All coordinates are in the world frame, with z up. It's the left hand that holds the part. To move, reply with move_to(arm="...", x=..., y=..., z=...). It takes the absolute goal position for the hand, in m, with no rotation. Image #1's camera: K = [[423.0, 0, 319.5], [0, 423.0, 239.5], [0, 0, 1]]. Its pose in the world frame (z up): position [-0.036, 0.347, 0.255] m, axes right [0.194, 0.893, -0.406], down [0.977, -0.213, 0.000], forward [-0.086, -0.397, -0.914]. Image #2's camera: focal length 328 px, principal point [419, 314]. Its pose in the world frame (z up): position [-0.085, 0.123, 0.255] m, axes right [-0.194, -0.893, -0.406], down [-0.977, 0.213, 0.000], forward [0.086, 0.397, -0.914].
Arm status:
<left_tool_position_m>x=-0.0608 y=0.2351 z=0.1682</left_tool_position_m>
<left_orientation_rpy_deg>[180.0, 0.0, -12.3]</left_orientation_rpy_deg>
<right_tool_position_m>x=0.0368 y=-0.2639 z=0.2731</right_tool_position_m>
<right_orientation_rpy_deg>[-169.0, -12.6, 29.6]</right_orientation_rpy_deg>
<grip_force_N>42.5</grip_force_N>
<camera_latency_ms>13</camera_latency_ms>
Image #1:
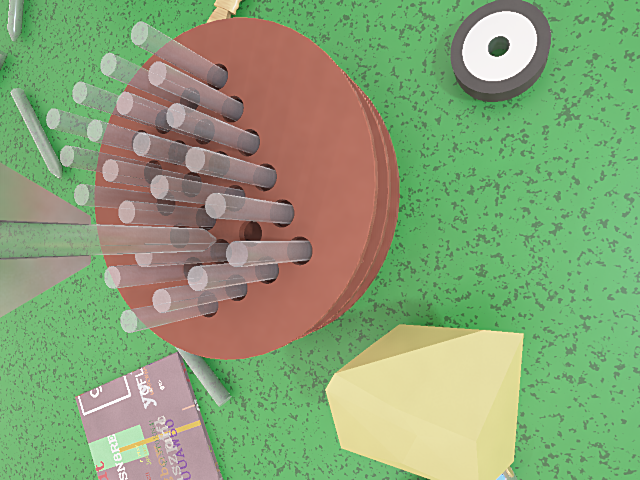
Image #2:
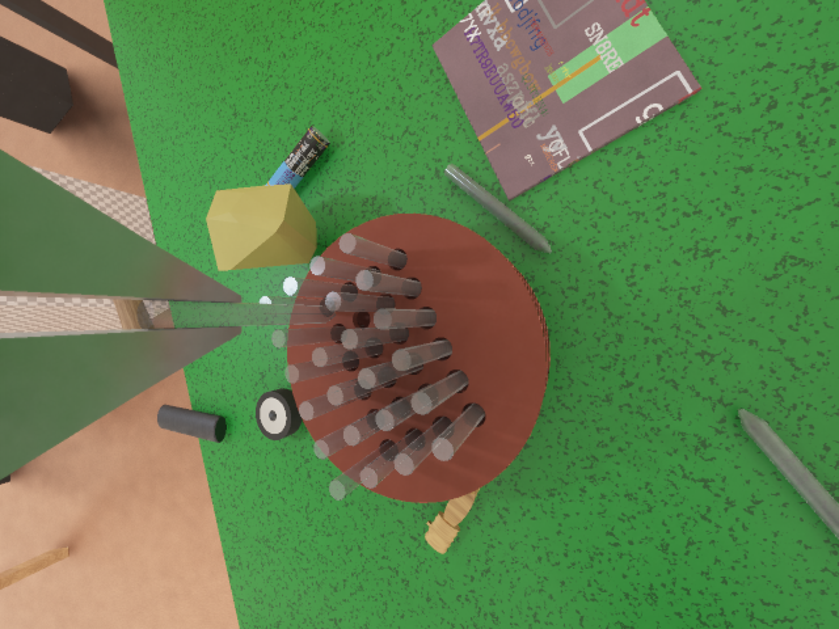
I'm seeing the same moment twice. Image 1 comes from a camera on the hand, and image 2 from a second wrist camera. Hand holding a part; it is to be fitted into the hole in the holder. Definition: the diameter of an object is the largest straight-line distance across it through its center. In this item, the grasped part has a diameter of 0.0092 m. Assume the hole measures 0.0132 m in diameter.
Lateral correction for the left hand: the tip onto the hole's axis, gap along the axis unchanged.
move_to(arm="left", x=-0.0638, y=0.2361, z=0.1682)

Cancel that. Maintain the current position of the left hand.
move_to(arm="left", x=-0.0608, y=0.2351, z=0.1682)
